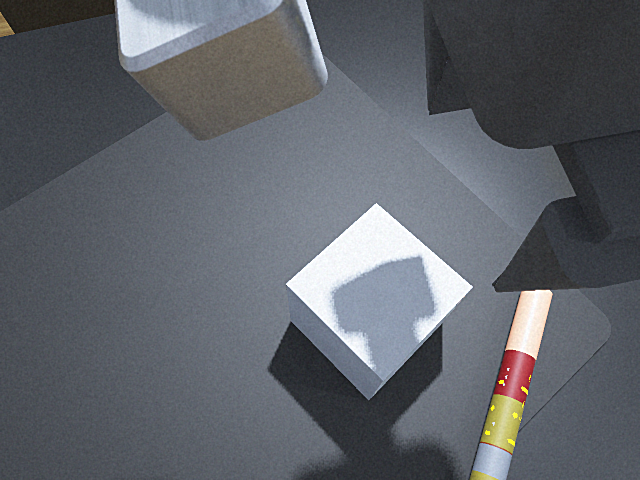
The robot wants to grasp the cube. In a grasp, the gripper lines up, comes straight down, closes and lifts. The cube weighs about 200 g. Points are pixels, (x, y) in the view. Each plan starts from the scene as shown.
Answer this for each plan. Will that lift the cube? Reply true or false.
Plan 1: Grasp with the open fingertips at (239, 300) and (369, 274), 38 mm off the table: false
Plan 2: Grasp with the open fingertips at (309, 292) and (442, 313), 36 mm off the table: false
